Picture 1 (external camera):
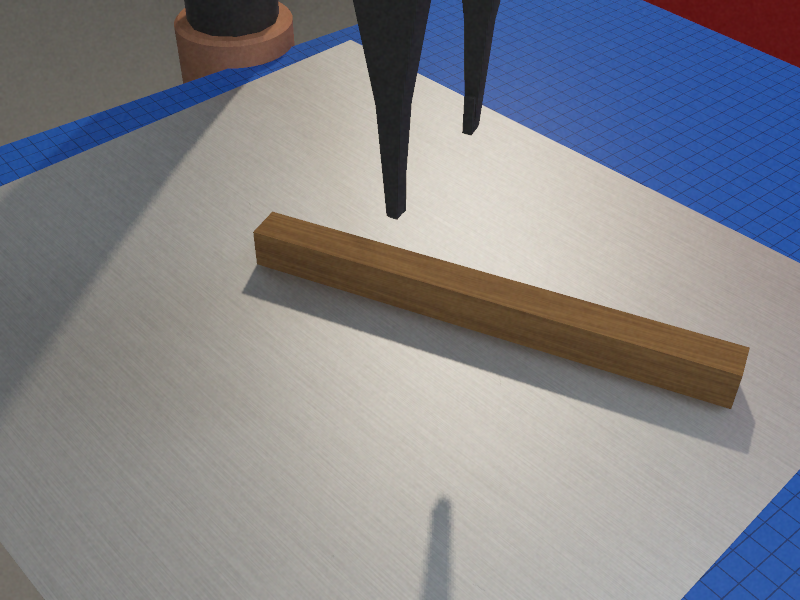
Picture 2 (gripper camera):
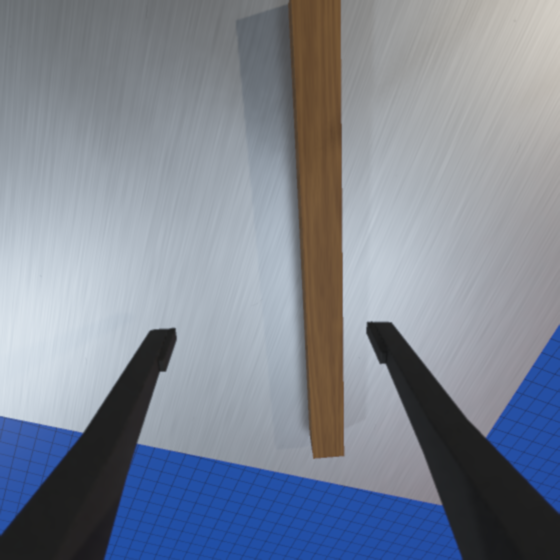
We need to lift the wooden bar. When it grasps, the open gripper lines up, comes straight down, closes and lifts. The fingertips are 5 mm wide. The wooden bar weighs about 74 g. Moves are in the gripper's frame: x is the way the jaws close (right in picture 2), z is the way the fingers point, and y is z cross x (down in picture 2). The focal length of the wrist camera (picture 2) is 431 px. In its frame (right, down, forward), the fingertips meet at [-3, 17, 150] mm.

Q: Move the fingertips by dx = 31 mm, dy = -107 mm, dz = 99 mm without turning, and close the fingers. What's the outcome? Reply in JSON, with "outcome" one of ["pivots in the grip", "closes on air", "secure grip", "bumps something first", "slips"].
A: {"outcome": "secure grip"}

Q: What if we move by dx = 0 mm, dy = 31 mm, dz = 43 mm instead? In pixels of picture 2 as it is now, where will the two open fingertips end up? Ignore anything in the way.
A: [200, 343] and [340, 339]

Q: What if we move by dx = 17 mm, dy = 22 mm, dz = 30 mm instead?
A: [235, 340] and [386, 335]

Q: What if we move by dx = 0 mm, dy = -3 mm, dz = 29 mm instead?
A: [188, 288] and [350, 283]

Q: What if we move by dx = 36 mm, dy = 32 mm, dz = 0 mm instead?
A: [282, 403] and [453, 396]
